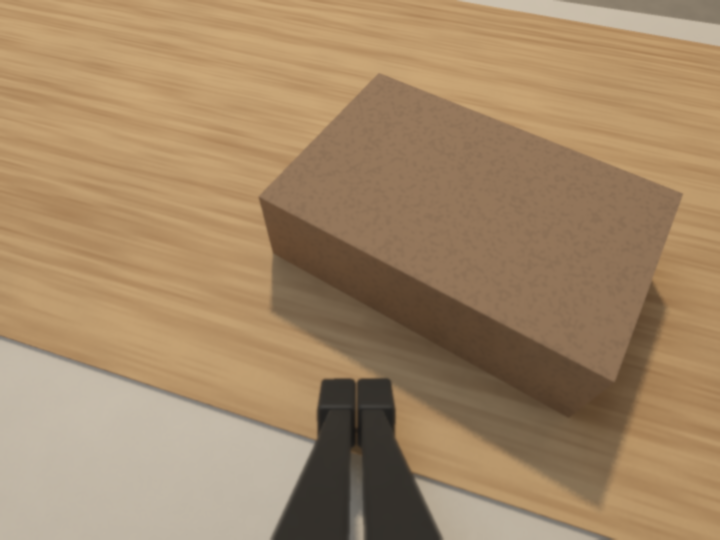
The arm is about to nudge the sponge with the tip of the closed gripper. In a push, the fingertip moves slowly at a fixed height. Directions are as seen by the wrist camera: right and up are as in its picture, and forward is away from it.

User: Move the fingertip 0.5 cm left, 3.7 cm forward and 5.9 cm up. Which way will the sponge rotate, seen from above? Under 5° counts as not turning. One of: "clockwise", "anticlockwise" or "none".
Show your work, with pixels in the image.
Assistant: The push goes from (356, 397) to (342, 191).
In the image, it goes mostly up.
The center of mass is at (462, 225). Projected to the push's height, it's at (459, 238).
The push's line passes left of the center of mass.
Pushing up, left of the center of mass, turns it clockwise.
Answer: clockwise

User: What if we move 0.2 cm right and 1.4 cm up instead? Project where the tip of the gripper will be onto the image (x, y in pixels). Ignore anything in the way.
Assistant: (363, 341)
